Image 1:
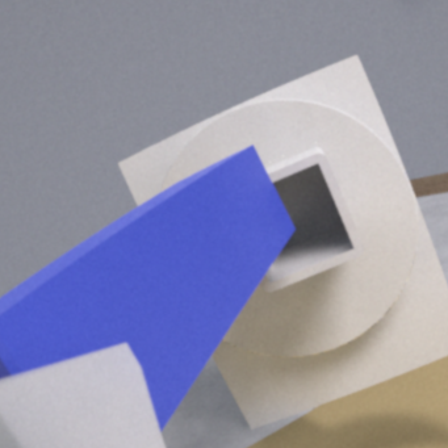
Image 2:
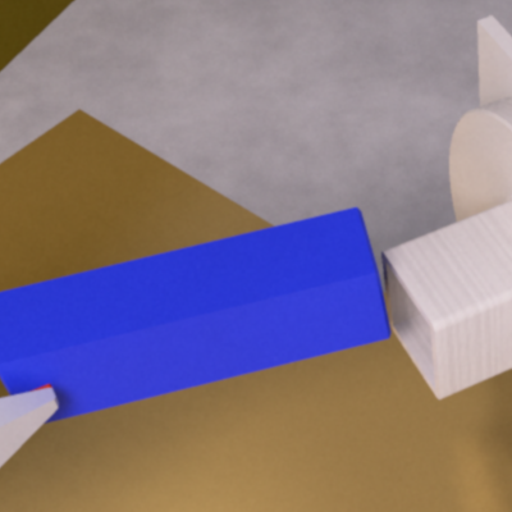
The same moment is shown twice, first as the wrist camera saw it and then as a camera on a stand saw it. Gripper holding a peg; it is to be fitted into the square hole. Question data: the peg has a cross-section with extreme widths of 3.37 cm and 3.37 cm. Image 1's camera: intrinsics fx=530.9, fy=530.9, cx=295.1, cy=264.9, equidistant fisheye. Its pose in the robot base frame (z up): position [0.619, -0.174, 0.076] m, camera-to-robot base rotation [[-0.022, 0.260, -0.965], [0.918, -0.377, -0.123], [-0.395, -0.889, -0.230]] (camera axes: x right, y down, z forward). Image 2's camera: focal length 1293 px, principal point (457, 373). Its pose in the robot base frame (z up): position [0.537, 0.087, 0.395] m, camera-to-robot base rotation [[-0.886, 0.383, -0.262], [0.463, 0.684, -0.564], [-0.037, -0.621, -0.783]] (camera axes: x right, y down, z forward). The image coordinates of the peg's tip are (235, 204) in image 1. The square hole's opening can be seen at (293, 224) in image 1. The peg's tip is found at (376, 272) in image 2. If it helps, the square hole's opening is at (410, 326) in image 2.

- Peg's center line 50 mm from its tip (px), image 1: (179, 255)
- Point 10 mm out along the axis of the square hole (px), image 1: (292, 229)
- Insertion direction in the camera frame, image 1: [0.02, -0.26, 0.97]
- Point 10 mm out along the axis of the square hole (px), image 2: (385, 336)
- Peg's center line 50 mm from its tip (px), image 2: (237, 305)
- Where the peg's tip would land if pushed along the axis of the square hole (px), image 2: (388, 267)
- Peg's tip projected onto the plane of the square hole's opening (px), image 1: (237, 202)
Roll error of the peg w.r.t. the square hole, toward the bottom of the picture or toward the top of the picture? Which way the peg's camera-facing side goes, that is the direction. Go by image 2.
Up
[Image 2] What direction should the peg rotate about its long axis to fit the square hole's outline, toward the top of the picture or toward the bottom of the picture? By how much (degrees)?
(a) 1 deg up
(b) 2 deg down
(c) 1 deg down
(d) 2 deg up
b
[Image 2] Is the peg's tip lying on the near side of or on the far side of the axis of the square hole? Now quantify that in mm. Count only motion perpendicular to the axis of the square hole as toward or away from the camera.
Near side, 2.0 mm
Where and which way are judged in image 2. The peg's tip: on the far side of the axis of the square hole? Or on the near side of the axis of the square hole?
Near side
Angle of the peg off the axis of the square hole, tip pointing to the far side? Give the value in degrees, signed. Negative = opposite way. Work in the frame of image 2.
-11
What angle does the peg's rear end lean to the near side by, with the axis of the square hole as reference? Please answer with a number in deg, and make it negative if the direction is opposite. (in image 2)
-11
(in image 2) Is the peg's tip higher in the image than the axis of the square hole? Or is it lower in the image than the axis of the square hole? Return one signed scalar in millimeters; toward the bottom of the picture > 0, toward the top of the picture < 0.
-22.4
